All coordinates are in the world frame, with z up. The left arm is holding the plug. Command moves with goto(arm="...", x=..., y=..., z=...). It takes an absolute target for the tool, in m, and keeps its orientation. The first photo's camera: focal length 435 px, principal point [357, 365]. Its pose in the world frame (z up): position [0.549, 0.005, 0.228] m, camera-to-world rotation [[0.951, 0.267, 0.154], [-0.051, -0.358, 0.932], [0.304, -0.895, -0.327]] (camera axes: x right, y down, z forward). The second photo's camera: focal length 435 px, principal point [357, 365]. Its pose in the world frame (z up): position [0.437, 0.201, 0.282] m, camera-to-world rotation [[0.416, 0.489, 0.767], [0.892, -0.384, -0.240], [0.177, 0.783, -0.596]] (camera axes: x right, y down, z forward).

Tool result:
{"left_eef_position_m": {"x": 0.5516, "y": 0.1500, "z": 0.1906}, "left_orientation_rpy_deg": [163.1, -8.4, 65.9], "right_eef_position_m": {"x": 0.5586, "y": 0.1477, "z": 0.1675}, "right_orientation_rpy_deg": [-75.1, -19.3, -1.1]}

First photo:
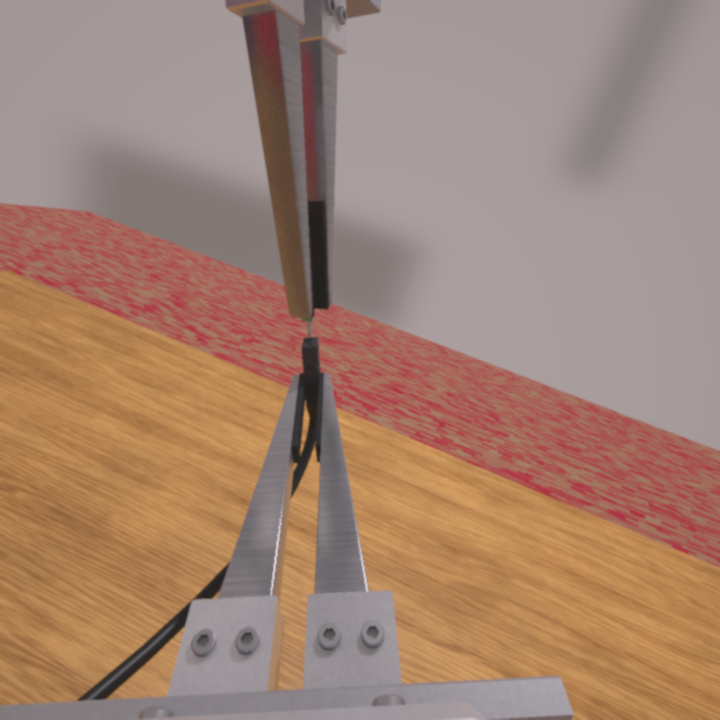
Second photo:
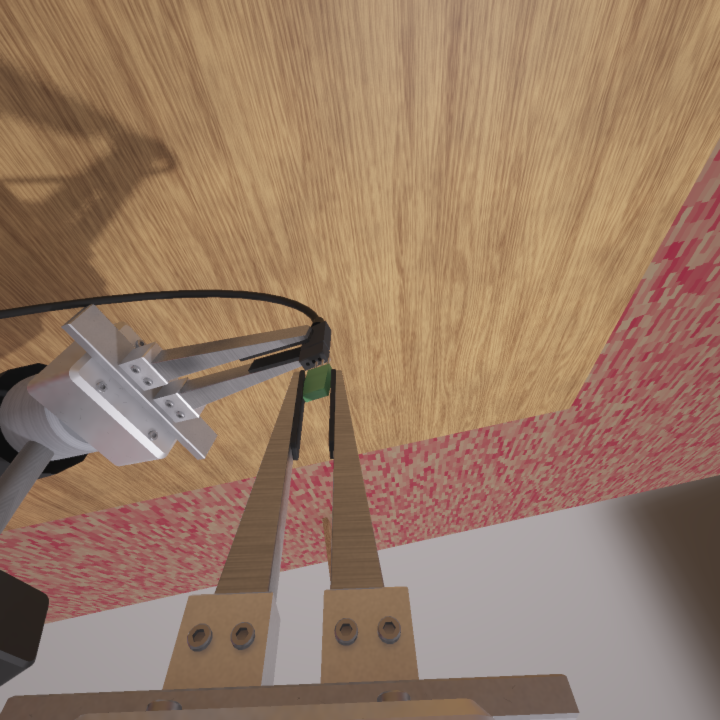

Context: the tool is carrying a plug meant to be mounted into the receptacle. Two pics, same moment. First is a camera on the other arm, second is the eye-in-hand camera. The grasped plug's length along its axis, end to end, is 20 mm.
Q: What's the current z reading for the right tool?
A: 0.1675
